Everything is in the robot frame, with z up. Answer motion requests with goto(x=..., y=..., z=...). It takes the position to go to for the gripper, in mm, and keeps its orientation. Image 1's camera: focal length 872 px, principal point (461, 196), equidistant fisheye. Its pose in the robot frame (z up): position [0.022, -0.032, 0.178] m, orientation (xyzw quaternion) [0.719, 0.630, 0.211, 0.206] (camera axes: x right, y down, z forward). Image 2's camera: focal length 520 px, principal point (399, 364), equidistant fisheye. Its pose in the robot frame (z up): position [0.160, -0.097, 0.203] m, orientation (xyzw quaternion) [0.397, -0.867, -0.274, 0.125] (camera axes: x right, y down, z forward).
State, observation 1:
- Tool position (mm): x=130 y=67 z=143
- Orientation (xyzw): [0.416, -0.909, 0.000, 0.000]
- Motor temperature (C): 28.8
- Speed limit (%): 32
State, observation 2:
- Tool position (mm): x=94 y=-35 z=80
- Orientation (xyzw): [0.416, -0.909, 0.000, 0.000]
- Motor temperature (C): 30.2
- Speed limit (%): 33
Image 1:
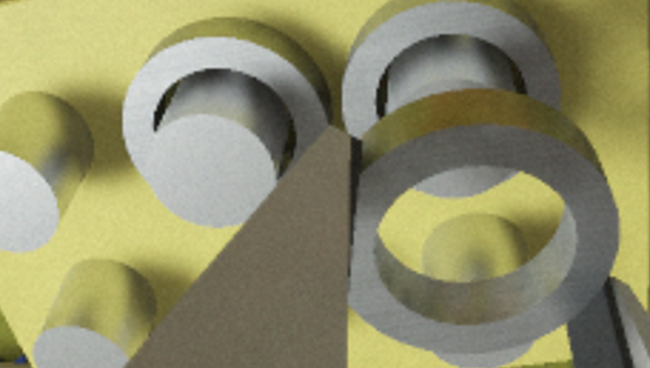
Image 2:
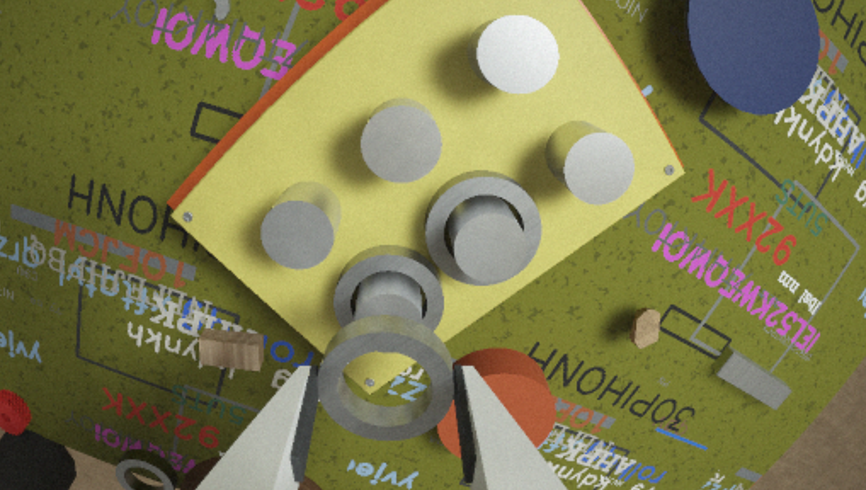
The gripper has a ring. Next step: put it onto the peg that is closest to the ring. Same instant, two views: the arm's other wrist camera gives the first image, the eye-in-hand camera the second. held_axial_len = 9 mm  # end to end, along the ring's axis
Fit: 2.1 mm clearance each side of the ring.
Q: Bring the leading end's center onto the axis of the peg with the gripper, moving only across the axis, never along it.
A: goto(x=96, y=-37, z=80)
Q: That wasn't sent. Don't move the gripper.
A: goto(x=94, y=-35, z=80)
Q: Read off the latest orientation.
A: [0.416, -0.909, 0.000, 0.000]
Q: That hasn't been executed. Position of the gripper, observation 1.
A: x=130 y=67 z=143
